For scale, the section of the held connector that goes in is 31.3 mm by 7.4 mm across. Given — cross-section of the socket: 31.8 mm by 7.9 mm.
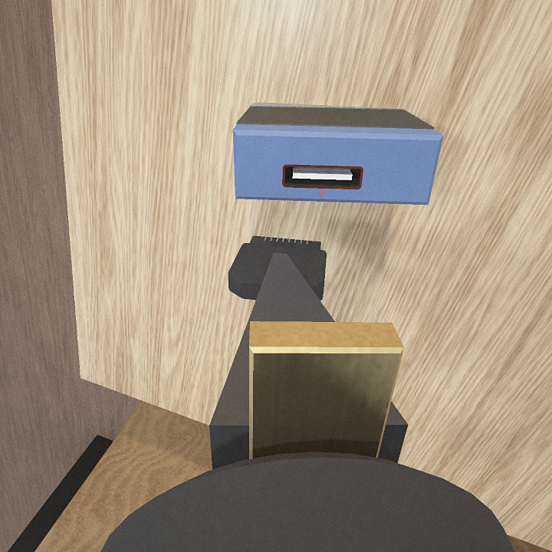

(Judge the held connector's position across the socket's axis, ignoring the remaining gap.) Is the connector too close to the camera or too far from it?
Too far
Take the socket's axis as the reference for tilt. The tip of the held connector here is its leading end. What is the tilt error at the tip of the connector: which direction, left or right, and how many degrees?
Right, 5°
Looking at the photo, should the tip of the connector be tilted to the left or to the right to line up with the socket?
To the left.
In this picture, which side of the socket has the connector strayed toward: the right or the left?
It has strayed toward the left.
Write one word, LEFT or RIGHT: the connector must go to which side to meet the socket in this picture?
RIGHT
